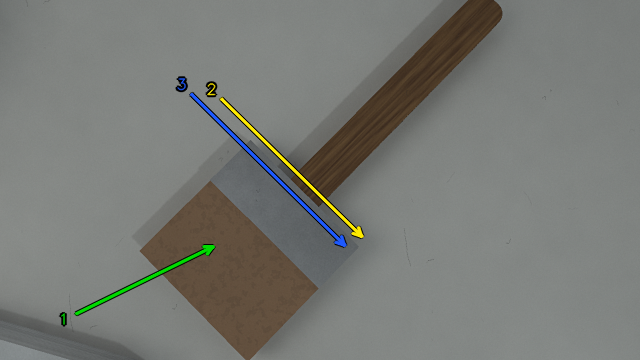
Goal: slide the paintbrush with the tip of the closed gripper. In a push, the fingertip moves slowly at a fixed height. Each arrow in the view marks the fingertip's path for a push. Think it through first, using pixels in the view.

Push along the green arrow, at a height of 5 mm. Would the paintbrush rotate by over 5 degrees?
Center of mass: (303, 194)
Path: (76, 313) to (212, 246)
Looking along the push, its line passes 3 mm right of the center of mass.
That leaves almost no lever to turn it.
Answer: No.
